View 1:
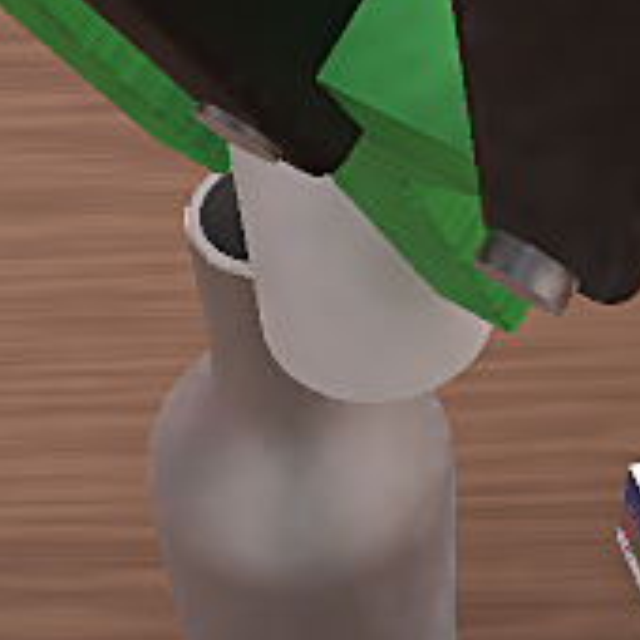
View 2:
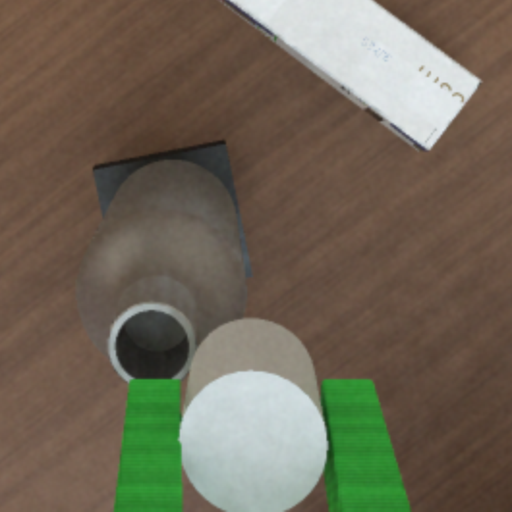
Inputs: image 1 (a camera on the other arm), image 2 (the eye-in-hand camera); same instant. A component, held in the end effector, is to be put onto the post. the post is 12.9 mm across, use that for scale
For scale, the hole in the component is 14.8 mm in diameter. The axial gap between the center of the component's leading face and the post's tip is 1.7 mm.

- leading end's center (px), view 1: (378, 309)
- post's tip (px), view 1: (264, 211)
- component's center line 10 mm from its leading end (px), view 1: (367, 222)
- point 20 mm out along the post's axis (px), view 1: (239, 32)
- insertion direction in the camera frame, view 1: [0.15, 0.64, 0.75]
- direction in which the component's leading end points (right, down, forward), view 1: [0.17, 0.66, 0.73]
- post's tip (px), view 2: (152, 346)
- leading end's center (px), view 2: (252, 380)
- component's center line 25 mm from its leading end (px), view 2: (252, 438)
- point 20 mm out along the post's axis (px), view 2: (145, 387)
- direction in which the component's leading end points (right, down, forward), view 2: [0.09, -0.02, 1.00]
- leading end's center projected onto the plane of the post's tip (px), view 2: (251, 376)
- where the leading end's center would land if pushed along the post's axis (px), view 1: (379, 323)
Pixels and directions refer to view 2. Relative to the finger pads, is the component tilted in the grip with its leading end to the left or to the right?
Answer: right
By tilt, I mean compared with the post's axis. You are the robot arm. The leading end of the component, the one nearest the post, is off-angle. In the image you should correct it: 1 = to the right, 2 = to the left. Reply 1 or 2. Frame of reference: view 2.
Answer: 2
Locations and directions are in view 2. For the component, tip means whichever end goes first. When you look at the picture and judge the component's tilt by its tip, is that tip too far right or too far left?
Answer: The tip is too far right.
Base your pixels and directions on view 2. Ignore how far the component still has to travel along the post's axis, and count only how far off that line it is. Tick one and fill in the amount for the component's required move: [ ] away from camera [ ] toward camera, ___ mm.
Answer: Toward camera, 4 mm
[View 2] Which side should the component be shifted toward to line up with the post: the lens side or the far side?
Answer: the lens side
